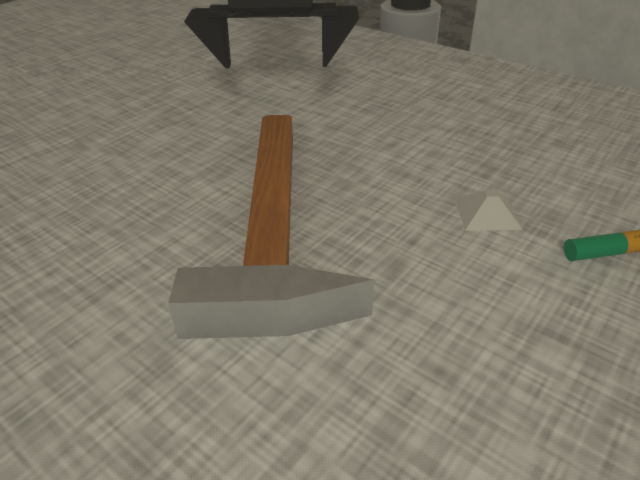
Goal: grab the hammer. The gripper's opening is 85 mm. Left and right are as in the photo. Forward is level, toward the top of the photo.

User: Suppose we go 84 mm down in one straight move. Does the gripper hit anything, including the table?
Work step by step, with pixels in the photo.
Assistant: Path of the gripper's tip: [276, 65] to [281, 146]
Height above the table: 74 mm to -10 mm
After 75 mm, a finger hits the table at [326, 139].
Answer: Yes
